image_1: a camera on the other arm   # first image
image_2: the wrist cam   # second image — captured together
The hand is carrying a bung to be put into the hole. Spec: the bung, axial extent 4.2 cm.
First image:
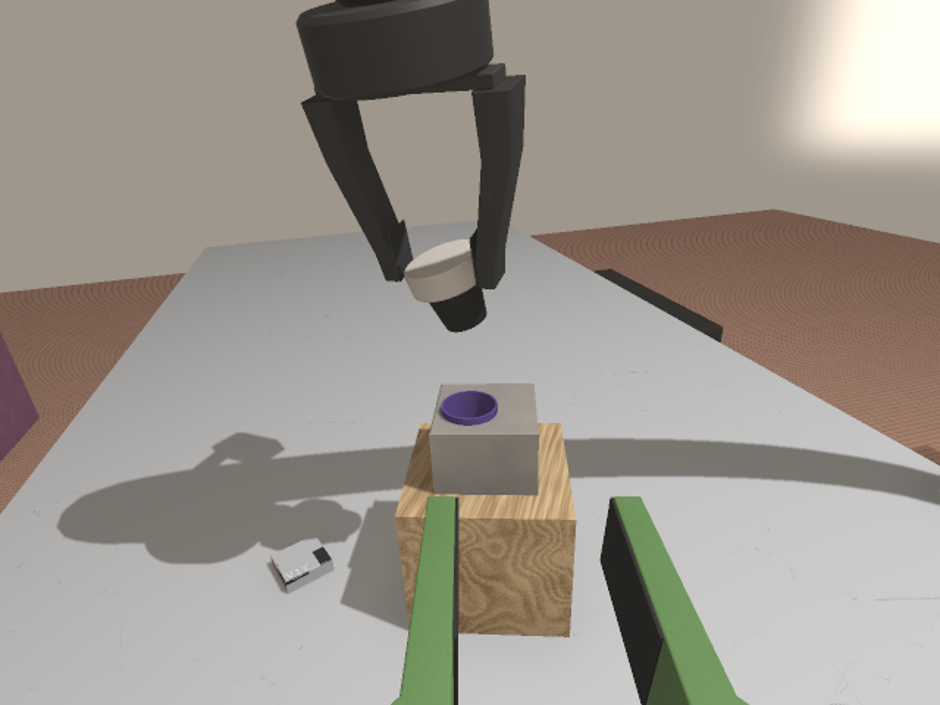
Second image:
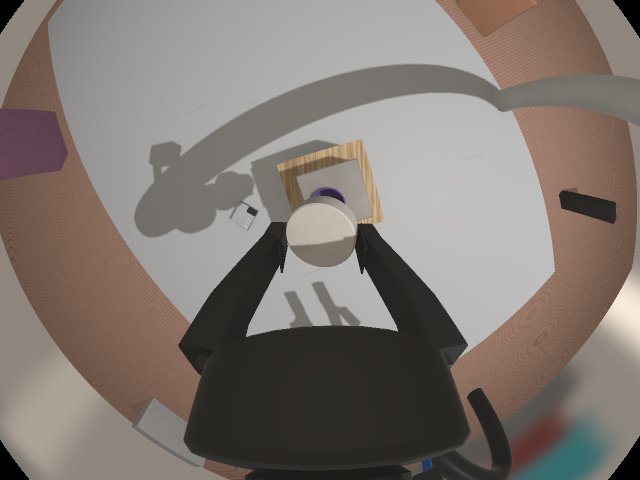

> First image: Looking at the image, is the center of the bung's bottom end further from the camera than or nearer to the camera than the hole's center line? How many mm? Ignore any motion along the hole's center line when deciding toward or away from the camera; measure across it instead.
2 mm further

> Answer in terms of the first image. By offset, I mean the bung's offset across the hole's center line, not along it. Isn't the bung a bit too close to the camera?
No

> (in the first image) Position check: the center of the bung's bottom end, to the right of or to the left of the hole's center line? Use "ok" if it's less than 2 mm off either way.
ok

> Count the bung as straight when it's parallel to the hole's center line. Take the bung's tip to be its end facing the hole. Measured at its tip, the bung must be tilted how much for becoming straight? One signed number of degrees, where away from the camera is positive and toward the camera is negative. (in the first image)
-7°

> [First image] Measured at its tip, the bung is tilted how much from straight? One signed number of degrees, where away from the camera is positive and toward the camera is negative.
+7°

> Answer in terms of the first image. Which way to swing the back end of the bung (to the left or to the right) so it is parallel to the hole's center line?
Right

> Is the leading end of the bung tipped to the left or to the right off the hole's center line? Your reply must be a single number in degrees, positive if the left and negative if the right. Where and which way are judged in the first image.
-18
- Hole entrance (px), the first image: (469, 404)
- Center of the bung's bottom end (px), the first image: (466, 319)
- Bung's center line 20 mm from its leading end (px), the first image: (454, 291)
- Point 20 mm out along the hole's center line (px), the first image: (468, 376)
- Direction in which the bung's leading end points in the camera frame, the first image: [0.35, 0.78, 0.51]
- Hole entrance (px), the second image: (328, 205)
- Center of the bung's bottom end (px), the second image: (331, 212)
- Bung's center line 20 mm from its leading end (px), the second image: (326, 223)
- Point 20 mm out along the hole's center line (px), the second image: (329, 208)
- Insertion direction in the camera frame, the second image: [-0.01, -0.27, 0.96]
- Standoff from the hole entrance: 57 mm
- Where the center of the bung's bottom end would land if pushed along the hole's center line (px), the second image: (328, 203)
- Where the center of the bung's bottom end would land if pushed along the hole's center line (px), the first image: (470, 402)
